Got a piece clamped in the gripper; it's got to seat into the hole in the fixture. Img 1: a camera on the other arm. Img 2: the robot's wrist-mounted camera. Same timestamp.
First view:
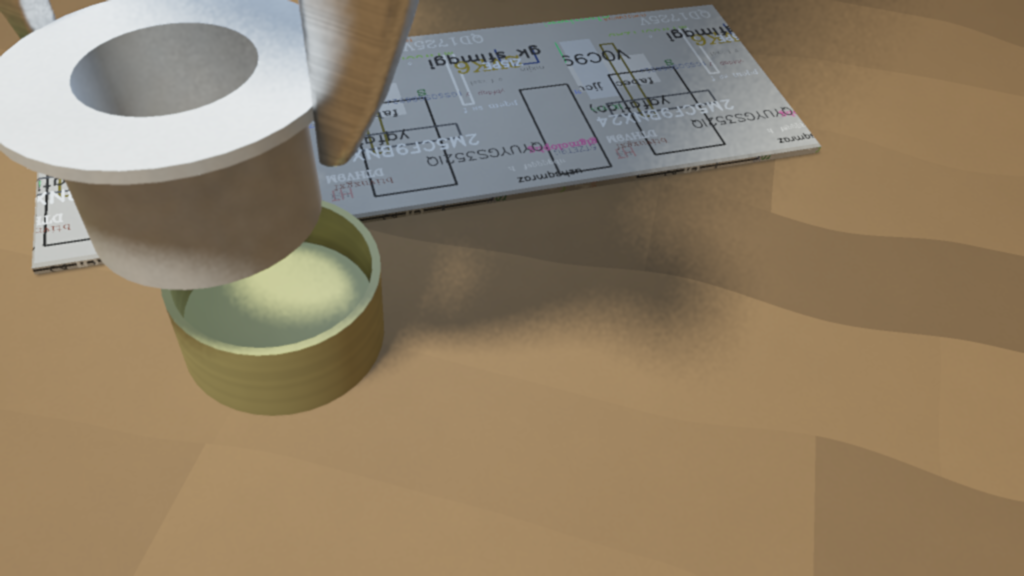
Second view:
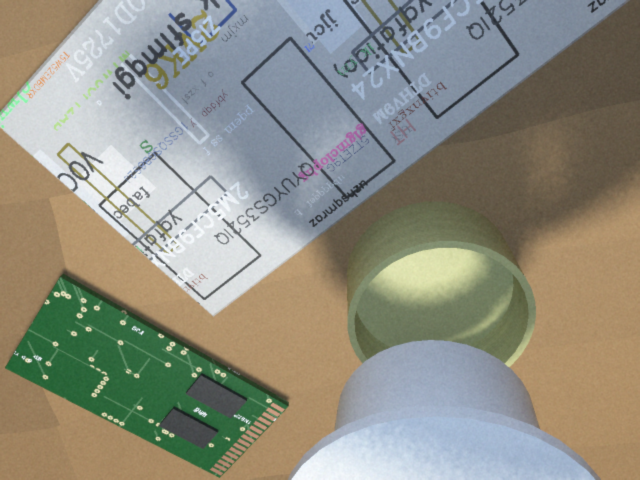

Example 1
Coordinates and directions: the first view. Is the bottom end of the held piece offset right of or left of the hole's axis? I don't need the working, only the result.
left

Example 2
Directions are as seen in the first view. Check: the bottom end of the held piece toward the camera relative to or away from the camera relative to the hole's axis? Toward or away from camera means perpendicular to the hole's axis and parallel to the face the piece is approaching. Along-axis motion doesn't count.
toward

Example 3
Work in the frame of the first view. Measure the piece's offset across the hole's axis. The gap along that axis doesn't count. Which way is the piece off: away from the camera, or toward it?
toward

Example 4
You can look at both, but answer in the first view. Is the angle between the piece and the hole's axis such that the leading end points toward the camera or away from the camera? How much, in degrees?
toward, 6 degrees

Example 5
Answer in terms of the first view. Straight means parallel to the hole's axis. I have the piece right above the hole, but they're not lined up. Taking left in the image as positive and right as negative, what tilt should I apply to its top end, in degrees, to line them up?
-2°

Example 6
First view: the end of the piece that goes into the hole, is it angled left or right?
right
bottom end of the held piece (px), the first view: (209, 211)
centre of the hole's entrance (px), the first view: (272, 268)
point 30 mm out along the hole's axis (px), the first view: (245, 133)
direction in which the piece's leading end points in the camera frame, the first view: [-0.01, 0.71, 0.70]
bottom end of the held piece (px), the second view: (433, 421)
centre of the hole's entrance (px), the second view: (440, 323)
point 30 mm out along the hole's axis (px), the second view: (470, 440)
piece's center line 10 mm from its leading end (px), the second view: (436, 464)
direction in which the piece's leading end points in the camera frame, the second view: [0.13, -0.41, 0.90]
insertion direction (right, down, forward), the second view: [0.04, -0.46, 0.89]
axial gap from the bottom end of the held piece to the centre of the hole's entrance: 18.8 mm
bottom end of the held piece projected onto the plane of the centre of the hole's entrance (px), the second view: (420, 353)
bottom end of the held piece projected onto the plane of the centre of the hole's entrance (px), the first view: (230, 290)

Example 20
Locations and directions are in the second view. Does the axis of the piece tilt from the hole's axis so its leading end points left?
no

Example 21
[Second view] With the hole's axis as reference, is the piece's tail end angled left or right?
left
